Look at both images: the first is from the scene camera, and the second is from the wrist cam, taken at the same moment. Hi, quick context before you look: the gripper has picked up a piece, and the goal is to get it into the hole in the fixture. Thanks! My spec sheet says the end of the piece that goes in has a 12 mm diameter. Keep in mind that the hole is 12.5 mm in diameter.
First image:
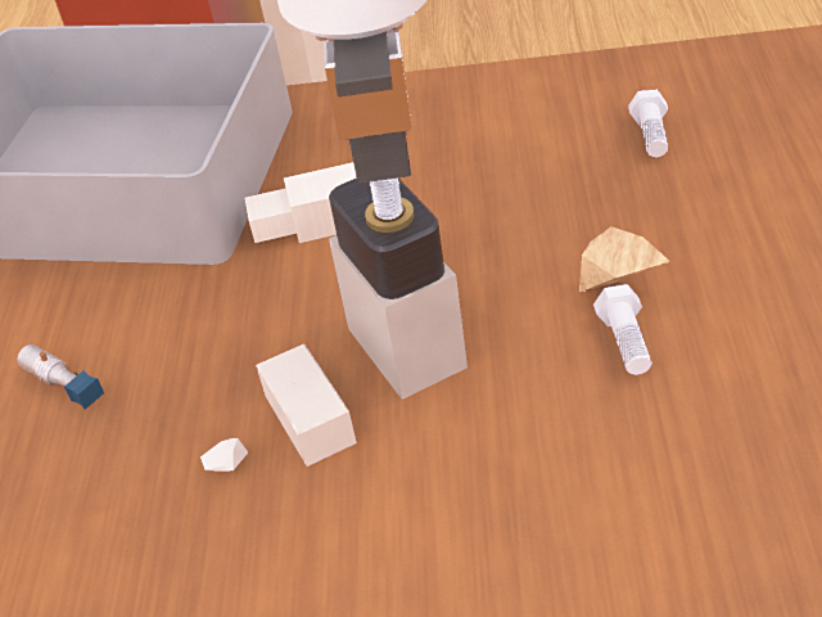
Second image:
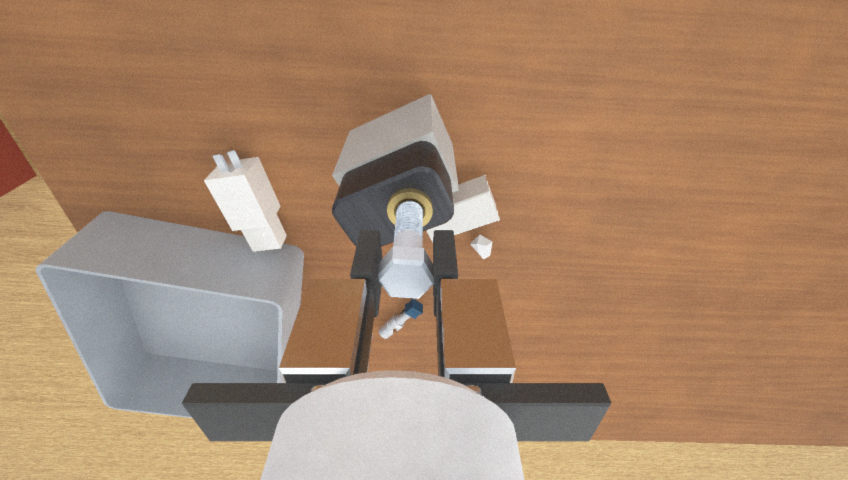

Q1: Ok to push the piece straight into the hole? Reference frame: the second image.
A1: Yes. It's lined up and straight, so slide it straight in.
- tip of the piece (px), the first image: (389, 211)
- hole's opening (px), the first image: (389, 211)
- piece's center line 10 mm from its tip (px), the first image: (385, 192)
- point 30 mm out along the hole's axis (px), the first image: (379, 153)
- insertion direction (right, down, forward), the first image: [0.12, 0.72, 0.68]
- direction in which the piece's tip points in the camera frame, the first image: [0.12, 0.72, 0.68]
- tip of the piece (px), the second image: (409, 211)
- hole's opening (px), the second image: (409, 211)
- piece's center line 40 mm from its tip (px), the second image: (406, 272)
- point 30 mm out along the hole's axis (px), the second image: (407, 254)
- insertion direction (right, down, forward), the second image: [0.00, -0.62, 0.79]
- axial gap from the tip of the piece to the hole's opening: 0.1 mm
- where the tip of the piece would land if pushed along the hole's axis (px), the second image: (409, 211)
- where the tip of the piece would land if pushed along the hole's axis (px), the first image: (389, 211)
